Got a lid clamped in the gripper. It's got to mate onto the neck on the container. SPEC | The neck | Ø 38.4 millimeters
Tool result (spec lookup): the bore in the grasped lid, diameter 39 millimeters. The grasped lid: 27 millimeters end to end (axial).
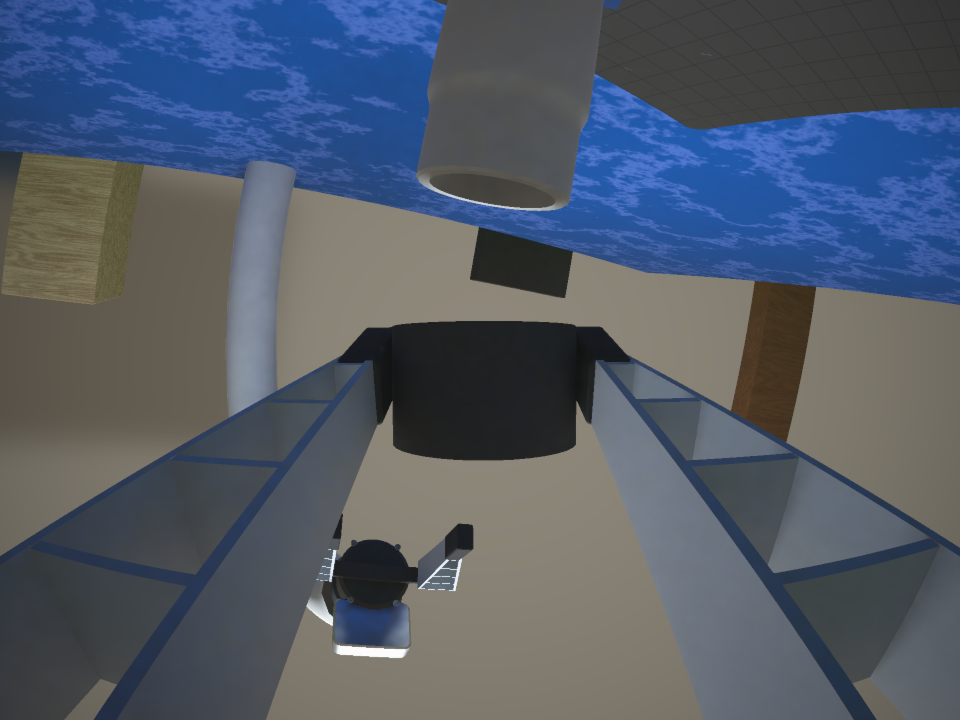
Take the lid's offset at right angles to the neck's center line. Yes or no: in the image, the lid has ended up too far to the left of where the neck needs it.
No
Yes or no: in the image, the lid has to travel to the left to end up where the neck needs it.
Yes
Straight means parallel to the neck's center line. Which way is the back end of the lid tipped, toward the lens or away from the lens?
Toward the lens
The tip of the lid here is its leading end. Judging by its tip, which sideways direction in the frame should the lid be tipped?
Right
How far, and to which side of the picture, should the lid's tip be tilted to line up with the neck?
10° to the right
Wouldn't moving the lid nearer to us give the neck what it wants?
No
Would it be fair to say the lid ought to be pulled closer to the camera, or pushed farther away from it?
pushed
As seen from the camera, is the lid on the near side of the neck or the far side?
near
